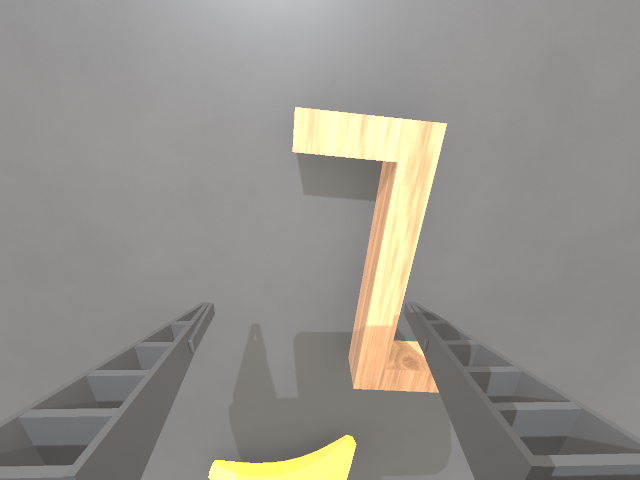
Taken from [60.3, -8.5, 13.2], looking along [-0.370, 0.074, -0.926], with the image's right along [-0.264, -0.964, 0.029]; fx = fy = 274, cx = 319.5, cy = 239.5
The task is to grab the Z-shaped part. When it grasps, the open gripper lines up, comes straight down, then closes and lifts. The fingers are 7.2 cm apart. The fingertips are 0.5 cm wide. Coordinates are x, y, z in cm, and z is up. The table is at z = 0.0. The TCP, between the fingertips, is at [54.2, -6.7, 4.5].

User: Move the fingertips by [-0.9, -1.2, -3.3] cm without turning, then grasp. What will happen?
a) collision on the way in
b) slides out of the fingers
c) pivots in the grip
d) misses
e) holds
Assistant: e

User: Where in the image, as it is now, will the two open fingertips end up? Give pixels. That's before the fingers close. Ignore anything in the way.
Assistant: [265, 276] and [409, 276]

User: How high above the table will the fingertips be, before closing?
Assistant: 1.2 cm

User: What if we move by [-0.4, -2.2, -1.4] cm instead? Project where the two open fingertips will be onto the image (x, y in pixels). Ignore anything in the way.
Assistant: [277, 282] and [444, 282]

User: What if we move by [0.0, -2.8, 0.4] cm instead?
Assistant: [283, 296] and [482, 296]
